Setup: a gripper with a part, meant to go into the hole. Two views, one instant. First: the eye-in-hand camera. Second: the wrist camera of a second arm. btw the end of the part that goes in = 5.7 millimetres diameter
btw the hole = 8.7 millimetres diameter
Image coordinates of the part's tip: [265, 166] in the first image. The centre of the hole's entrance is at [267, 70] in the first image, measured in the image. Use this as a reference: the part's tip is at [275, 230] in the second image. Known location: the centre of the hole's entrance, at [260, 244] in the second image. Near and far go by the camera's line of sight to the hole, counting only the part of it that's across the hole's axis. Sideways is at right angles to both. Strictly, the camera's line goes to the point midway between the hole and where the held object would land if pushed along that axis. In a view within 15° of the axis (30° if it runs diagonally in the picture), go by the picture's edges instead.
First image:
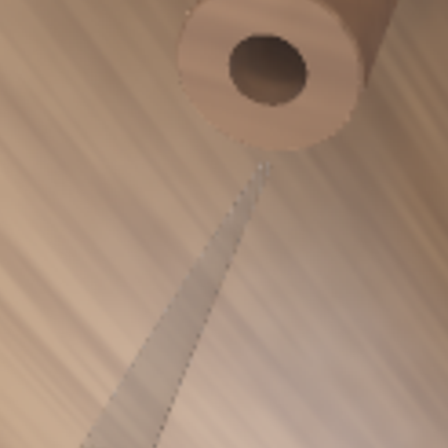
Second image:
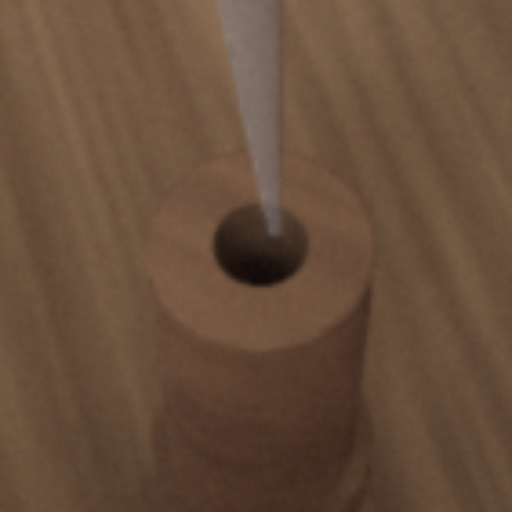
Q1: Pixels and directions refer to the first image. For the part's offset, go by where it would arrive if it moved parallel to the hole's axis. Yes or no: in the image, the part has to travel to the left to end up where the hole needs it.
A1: Yes

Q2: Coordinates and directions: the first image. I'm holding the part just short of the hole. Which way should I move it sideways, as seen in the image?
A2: Left.

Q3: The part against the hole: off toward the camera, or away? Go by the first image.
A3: away

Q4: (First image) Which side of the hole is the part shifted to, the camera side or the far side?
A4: The far side, 3.1 mm.
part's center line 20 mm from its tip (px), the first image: [198, 292]
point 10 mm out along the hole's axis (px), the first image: [242, 120]
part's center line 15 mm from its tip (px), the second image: [264, 130]
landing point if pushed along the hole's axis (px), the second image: [275, 293]
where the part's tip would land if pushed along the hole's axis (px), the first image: [291, 108]

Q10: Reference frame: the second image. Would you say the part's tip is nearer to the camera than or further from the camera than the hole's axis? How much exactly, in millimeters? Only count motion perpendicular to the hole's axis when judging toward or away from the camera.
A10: nearer, 5.0 mm

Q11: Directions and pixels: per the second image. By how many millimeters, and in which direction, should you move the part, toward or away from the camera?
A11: 5.0 mm away from the camera
